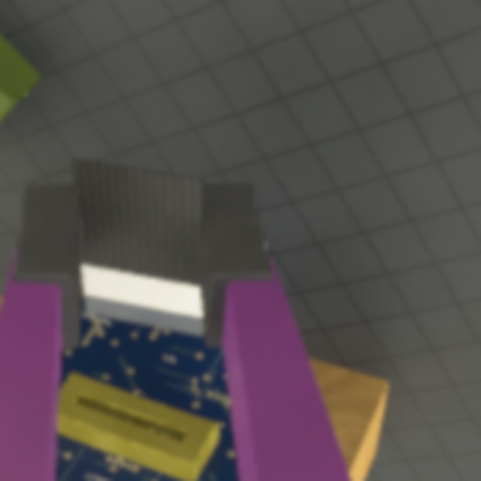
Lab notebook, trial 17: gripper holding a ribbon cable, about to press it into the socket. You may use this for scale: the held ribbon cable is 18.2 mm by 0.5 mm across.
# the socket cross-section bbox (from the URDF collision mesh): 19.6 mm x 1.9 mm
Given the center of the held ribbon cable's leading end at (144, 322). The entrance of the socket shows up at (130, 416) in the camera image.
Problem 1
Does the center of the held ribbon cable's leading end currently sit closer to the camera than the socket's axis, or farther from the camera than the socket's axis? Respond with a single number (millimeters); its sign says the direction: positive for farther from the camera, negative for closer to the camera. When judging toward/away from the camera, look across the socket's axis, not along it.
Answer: -0.3
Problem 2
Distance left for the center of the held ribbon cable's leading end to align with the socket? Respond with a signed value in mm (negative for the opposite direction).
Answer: 3.1
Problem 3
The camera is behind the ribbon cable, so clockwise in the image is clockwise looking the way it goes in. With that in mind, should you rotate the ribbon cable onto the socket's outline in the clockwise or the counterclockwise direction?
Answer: Rotate it in the clockwise direction.
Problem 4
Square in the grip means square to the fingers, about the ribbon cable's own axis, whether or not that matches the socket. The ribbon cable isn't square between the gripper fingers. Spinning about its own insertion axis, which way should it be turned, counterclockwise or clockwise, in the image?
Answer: counterclockwise
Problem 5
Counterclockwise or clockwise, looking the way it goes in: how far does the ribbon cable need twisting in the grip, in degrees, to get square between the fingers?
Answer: counterclockwise, 19.3 degrees
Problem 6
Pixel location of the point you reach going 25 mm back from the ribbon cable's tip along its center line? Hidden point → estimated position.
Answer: (137, 196)
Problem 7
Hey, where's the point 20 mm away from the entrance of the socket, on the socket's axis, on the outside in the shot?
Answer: (124, 336)
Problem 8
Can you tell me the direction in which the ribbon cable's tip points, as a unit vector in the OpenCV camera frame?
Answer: [0.08, 0.86, 0.51]
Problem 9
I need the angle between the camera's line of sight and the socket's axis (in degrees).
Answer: 38.1°
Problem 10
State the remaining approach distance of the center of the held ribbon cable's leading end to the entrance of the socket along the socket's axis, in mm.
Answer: 23.2 mm
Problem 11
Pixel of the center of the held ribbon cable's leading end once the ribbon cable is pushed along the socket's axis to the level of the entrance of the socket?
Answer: (149, 416)
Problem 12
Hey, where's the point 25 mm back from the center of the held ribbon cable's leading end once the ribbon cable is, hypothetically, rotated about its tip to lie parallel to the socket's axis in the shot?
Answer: (137, 196)
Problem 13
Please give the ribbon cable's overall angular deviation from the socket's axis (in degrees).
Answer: 0.0°
